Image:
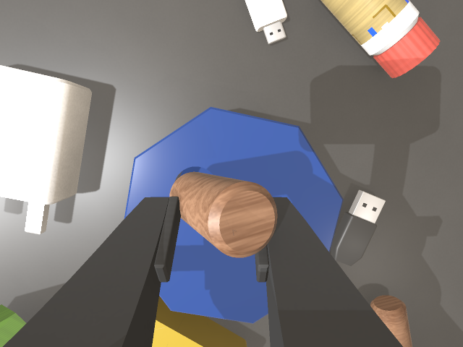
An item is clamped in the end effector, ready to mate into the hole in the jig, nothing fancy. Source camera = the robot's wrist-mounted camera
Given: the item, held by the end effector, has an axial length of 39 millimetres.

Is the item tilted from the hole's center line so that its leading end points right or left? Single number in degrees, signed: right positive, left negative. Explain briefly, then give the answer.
Leading end at [192, 195]
30 mm back along its center line: [229, 213]
If it were straight, that would be at [181, 224]
The difference has a component of 48.7 px right
At about 4.58 px/mm, that's 48.7 / 4.58 = 10.6 mm
Its back end leans asin(10.6 / 30) = 21° that way, so its leading end points left
So: -21
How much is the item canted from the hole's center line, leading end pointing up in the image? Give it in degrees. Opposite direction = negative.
-3
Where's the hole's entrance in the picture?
[195, 188]
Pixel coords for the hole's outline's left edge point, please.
[173, 188]
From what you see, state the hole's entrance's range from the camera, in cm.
10.8 cm
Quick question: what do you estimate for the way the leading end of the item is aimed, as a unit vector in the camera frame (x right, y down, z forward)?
[-0.41, -0.07, 0.91]
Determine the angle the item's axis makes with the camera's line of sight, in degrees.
18°
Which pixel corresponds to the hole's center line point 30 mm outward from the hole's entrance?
[187, 208]
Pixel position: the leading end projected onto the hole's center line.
[192, 196]
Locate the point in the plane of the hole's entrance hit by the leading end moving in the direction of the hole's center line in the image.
[196, 187]
